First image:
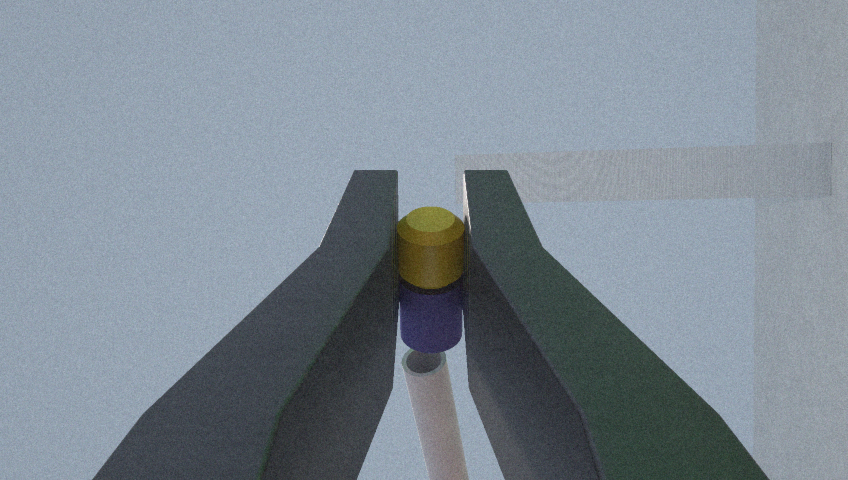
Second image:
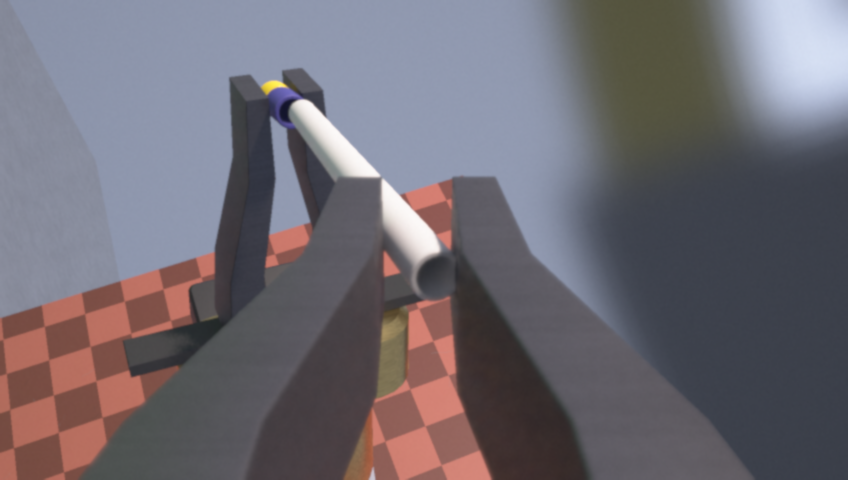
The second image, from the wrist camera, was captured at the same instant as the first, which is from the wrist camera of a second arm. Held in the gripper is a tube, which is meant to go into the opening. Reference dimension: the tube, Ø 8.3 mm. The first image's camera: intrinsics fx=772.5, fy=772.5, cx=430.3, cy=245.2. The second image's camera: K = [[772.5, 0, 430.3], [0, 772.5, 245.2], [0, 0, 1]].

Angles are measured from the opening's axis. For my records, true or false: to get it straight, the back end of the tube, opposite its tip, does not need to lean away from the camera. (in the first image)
True
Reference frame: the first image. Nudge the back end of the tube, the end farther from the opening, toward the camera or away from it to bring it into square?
Toward the camera
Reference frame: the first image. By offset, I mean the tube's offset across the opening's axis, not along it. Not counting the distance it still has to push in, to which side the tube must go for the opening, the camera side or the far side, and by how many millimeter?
To the camera side, 1.0 mm.
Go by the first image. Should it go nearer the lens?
Yes
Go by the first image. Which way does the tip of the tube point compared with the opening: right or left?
Left
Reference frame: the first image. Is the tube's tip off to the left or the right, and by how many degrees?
The left, 8°
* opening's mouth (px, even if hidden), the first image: [431, 334]
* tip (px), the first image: [423, 359]
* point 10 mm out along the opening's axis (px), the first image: [431, 376]
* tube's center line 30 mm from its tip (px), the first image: [445, 460]
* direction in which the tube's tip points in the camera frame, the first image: [-0.14, -0.78, -0.60]
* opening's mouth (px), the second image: [292, 112]
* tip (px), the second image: [302, 113]
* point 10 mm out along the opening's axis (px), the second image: [301, 119]
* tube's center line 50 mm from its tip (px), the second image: [332, 149]
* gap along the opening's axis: 6.9 mm
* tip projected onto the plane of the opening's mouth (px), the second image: [296, 108]
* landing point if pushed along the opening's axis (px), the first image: [423, 330]
